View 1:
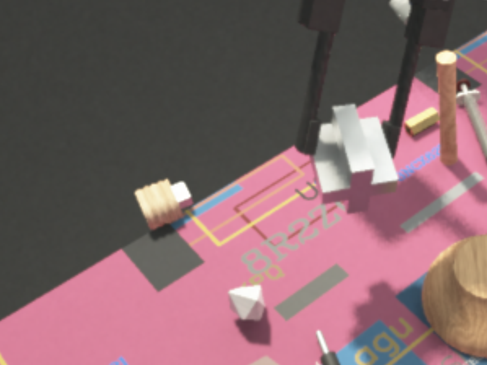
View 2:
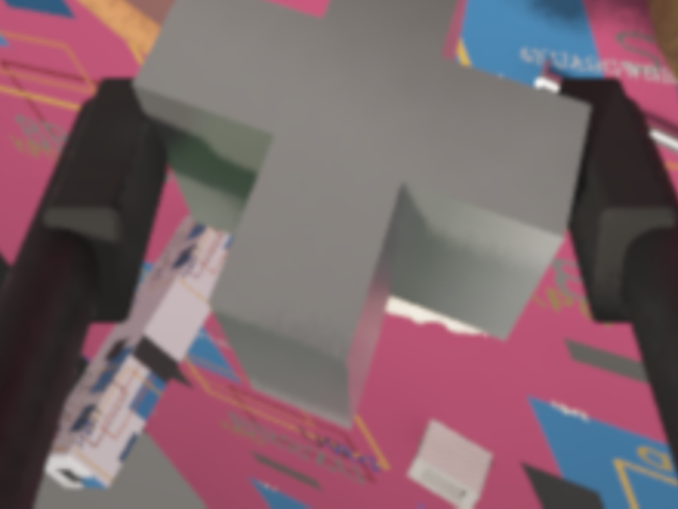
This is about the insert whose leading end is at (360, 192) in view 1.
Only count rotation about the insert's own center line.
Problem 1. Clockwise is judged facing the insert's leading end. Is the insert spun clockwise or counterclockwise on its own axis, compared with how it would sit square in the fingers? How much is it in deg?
Counterclockwise, 19 degrees

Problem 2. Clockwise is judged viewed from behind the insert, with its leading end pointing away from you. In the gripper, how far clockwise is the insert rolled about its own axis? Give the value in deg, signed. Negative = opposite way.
19
